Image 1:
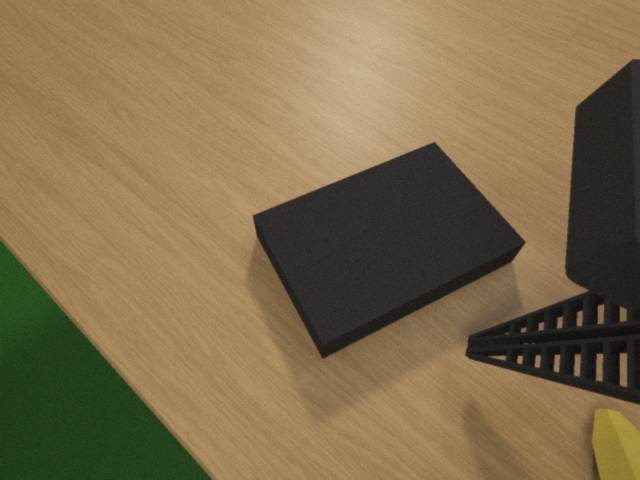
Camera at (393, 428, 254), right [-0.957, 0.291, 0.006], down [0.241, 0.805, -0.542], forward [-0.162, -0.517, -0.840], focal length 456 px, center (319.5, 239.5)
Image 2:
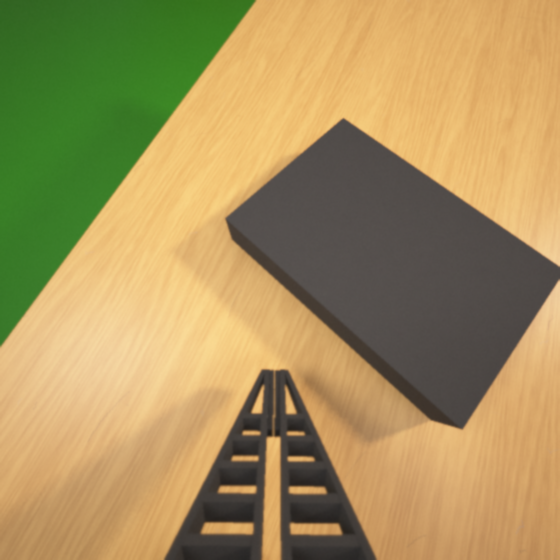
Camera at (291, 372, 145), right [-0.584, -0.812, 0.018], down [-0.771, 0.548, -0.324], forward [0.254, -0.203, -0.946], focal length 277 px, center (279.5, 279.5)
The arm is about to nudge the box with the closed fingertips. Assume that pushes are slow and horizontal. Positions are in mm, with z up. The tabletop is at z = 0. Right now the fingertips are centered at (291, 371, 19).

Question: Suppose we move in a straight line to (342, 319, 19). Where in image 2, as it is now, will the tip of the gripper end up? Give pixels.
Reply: (300, 228)

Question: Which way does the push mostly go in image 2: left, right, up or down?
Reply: up

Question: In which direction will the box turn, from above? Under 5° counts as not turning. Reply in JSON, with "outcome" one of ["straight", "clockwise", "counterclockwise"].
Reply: {"outcome": "clockwise"}

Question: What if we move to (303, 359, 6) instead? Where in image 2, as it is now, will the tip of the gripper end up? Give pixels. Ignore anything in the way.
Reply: (281, 337)

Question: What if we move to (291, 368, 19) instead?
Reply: (280, 369)
